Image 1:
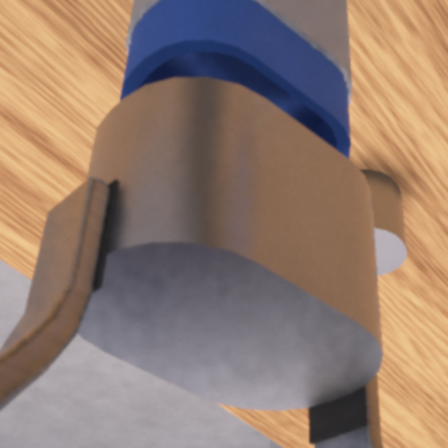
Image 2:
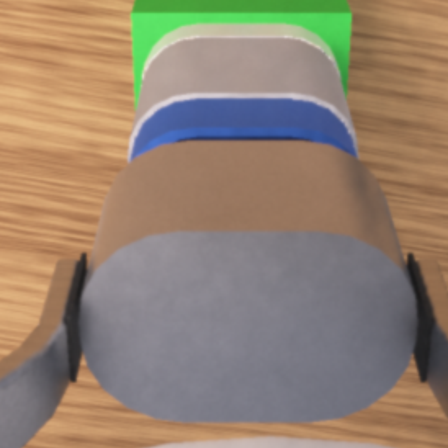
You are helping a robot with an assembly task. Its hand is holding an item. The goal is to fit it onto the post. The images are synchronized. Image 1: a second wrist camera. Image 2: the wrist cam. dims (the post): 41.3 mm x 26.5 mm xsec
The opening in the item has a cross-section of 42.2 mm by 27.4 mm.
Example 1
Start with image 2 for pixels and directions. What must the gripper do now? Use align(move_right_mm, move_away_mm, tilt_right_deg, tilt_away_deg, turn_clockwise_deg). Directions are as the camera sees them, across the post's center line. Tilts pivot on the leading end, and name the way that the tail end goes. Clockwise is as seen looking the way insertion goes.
align(0.0, 0.0, 0, 0, 0)
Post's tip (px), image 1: [237, 129]
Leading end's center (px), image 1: [234, 178]
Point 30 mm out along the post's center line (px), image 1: [228, 276]
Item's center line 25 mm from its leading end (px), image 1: [226, 311]
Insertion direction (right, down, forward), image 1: [0.09, -0.79, 0.61]
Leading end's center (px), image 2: [245, 228]
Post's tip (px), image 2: [244, 197]
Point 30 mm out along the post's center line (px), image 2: [246, 291]
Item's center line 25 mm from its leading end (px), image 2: [247, 314]
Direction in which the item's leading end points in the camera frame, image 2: [0.00, -0.45, 0.89]
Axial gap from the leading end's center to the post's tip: 11.0 mm
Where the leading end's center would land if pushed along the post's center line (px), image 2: [244, 197]
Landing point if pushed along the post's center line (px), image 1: [237, 129]
